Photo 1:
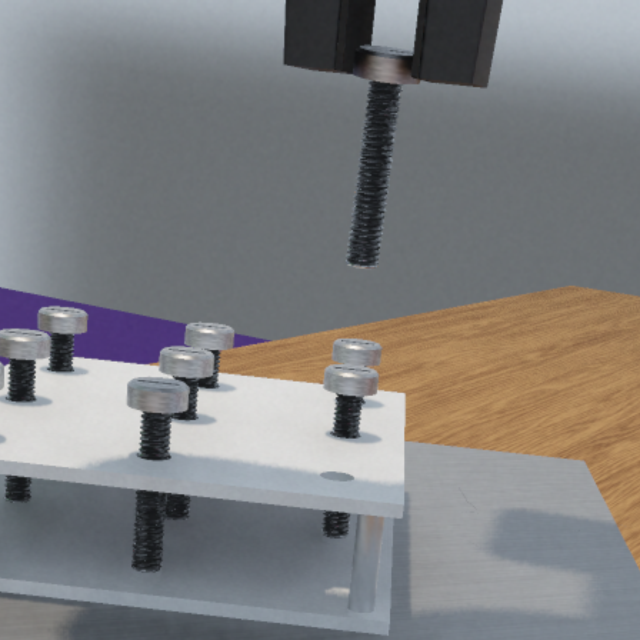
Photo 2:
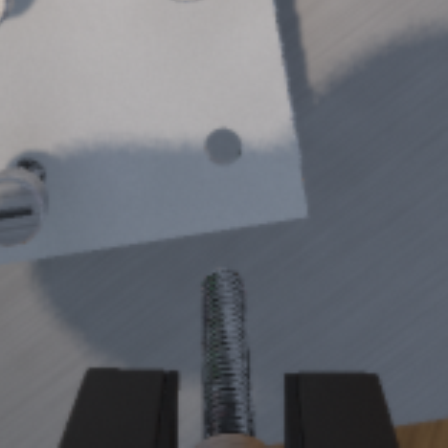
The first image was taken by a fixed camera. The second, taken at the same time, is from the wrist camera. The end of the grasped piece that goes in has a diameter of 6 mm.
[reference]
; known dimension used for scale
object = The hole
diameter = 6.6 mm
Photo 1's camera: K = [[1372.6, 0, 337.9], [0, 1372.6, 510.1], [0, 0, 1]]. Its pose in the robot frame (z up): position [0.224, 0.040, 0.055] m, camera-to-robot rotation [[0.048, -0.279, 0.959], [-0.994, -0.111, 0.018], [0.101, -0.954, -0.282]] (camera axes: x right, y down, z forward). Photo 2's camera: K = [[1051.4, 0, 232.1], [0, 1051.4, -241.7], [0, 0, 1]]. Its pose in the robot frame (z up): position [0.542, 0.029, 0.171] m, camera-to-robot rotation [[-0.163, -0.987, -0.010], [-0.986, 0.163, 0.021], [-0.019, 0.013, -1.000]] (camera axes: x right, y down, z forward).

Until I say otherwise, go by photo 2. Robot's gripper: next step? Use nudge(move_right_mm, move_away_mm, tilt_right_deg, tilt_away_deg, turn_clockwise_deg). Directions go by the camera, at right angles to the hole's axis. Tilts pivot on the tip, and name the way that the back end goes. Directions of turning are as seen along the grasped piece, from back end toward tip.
nudge(-1.3, -3.7, -3, -8, 0)
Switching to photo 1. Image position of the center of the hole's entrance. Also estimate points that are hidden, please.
(337, 476)
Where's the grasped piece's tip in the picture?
(361, 264)
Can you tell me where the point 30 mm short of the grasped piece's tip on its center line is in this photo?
(384, 90)
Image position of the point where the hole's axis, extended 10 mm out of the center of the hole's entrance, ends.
(342, 424)
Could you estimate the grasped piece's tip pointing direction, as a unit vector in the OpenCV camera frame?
[-0.12, 0.90, 0.42]
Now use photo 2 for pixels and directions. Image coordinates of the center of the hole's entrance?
(223, 146)
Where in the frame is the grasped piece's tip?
(223, 286)
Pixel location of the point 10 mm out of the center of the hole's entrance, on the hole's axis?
(221, 170)
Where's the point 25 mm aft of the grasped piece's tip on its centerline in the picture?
(228, 429)
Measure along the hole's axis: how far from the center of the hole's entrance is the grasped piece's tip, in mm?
40.0 mm
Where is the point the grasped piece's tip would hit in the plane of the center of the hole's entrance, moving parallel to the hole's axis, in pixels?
(229, 168)
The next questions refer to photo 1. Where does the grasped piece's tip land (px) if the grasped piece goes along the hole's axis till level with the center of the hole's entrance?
(338, 481)
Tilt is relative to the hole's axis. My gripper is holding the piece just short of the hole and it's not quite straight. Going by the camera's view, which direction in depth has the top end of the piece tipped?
Toward the camera
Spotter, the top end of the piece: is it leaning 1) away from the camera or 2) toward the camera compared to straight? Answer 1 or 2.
2
